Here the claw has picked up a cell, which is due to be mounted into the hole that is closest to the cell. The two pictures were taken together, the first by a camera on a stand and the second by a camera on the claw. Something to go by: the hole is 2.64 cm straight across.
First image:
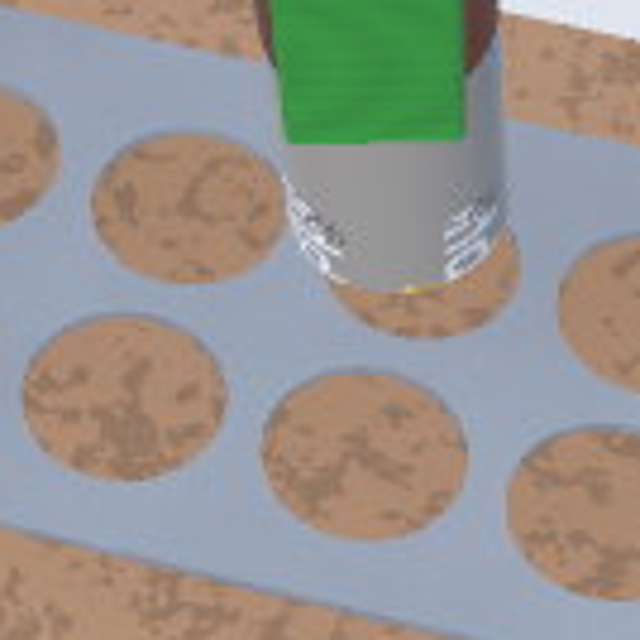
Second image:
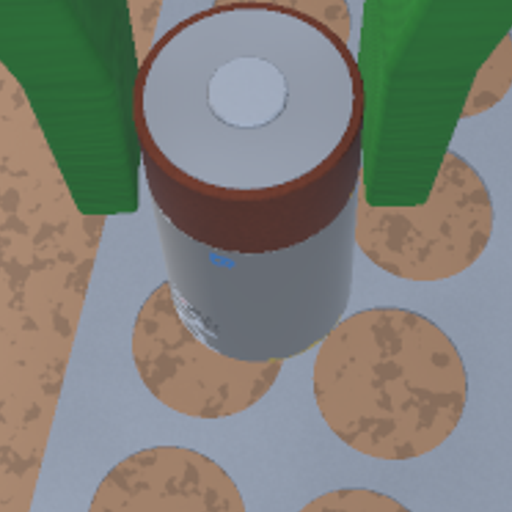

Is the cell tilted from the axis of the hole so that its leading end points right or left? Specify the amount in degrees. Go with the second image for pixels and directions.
Right, 5°
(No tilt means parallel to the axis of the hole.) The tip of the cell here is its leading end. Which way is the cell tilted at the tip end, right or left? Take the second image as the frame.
Right
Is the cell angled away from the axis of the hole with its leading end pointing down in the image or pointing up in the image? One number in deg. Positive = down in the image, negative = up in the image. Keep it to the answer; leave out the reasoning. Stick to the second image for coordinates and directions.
8
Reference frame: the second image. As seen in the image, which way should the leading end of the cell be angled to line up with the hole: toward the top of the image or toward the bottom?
top
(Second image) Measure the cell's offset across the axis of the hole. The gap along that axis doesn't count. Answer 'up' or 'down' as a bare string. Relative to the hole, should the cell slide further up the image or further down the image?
up
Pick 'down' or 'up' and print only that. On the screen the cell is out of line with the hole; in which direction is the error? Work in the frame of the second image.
down
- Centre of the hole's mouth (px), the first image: [364, 452]
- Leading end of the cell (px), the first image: [398, 200]
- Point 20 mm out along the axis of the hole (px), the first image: [375, 360]
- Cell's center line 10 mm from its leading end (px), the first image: [393, 151]
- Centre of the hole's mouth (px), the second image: [208, 341]
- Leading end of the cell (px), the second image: [260, 277]
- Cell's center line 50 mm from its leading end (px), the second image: [247, 95]
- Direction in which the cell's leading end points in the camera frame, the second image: [0.06, 0.48, 0.87]
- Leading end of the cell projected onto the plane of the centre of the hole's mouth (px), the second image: [246, 348]
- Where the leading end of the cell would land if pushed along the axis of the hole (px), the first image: [374, 409]
